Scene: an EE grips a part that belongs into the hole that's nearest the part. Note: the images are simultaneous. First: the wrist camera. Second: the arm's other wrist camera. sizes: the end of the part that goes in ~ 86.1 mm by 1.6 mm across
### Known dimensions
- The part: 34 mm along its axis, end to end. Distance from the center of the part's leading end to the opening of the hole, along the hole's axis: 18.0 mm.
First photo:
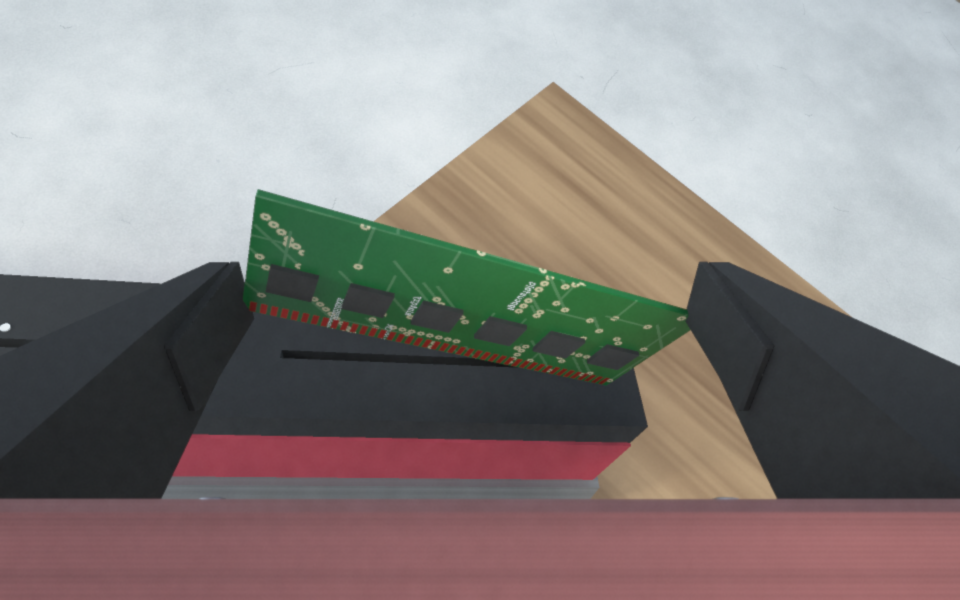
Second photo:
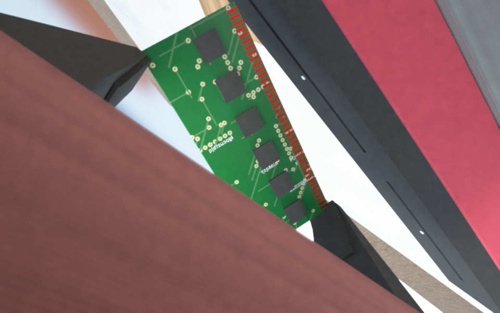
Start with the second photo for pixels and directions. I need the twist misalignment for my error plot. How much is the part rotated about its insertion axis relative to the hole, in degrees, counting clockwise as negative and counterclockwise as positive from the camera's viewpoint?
-2.3°
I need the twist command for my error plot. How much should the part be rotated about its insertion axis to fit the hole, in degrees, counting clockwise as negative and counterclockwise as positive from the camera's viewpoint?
2.3°
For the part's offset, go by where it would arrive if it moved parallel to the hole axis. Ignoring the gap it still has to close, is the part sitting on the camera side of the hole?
Yes
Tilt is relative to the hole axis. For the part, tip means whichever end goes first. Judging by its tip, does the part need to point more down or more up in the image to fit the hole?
up
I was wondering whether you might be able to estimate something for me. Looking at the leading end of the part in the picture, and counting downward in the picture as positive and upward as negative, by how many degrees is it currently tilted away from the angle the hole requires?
+12.8°
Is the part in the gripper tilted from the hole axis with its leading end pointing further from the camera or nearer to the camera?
further
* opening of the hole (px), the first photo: (453, 361)
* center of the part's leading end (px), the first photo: (445, 349)
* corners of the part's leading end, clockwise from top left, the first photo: (254, 305), (598, 378), (598, 384), (252, 312)
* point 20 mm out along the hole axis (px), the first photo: (464, 319)
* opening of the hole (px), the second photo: (307, 76)
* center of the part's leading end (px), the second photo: (288, 119)
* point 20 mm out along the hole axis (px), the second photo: (271, 112)
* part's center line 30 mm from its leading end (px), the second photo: (219, 160)
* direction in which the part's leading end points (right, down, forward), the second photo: [0.85, -0.52, 0.11]
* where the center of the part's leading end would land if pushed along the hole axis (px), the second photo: (323, 85)
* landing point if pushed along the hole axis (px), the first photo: (436, 385)
